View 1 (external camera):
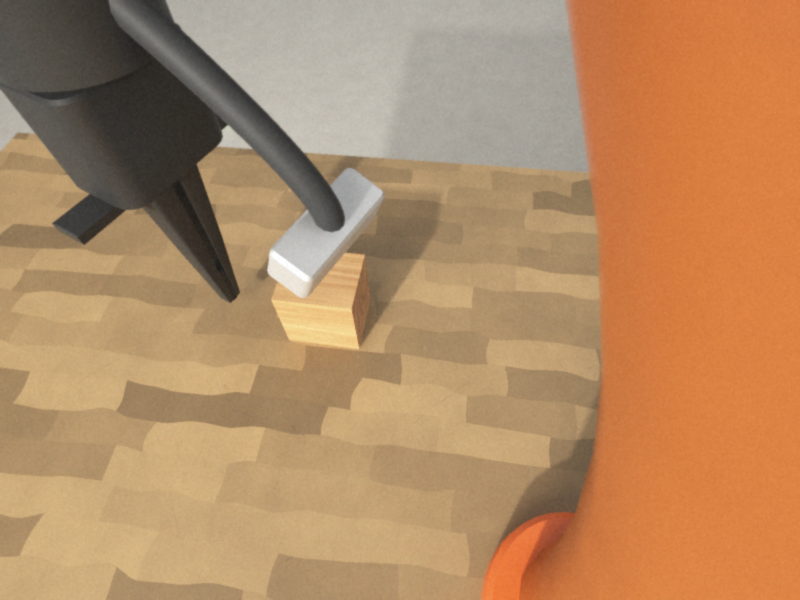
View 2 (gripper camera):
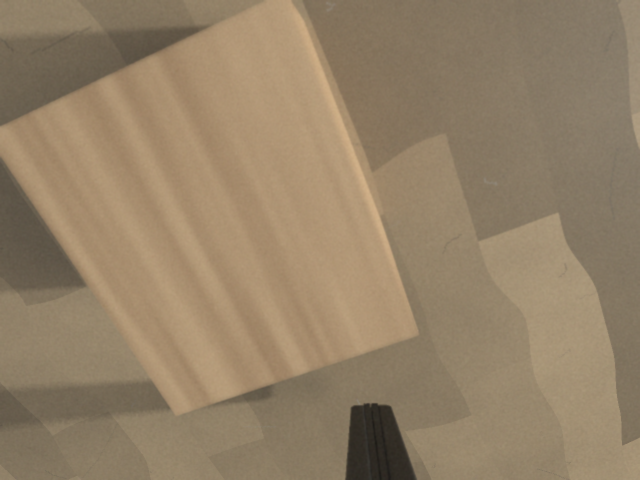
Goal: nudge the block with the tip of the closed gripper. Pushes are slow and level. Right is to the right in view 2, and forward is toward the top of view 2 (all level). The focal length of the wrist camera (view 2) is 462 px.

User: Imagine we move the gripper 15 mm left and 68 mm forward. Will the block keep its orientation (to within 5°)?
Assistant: No

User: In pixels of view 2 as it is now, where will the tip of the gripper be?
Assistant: (314, 159)

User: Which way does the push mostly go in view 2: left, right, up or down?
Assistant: up
